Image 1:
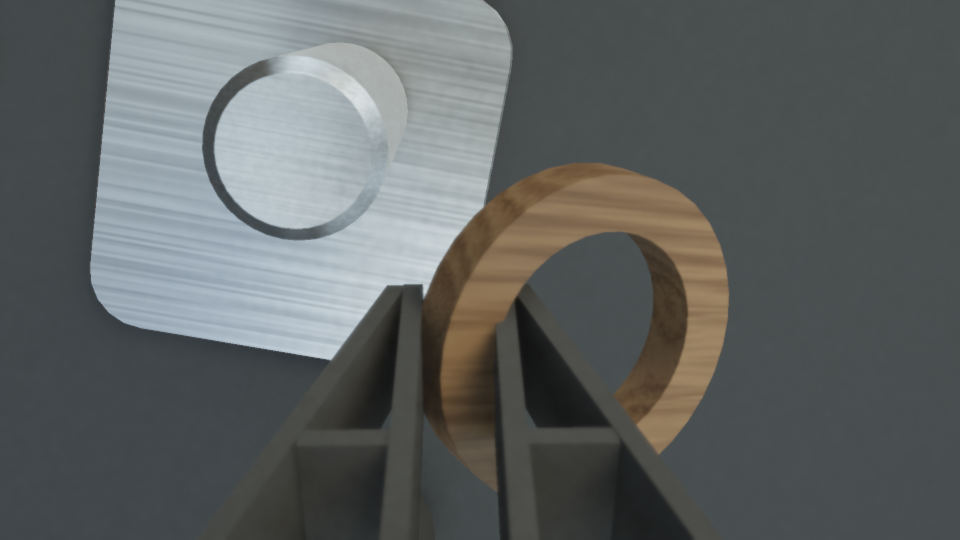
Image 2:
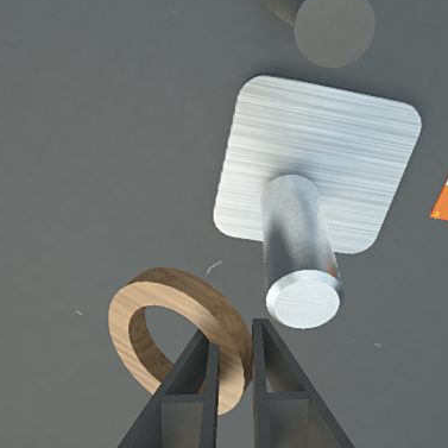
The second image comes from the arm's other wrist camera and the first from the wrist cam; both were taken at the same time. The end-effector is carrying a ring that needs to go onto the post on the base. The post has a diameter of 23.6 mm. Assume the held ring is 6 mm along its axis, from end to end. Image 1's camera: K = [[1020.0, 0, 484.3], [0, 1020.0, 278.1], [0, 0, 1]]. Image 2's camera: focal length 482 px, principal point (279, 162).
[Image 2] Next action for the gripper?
Tilt the ring's rear end 28° right and 7° away from the camera, pivoting on its leading end. Shift the ring 31.1 mm right and 17.1 mm away from the camera. Then push it straight on.
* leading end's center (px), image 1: (563, 326)
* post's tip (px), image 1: (293, 152)
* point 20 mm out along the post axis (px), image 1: (263, 177)
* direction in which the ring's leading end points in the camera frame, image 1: [-0.50, -0.30, 0.82]
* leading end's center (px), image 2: (187, 334)
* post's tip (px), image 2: (306, 305)
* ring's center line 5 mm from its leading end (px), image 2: (174, 348)
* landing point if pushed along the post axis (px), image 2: (196, 265)
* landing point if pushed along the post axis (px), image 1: (544, 272)
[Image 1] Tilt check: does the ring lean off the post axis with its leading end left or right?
left
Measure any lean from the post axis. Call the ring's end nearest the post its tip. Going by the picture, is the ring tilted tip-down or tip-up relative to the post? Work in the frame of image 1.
tip-up
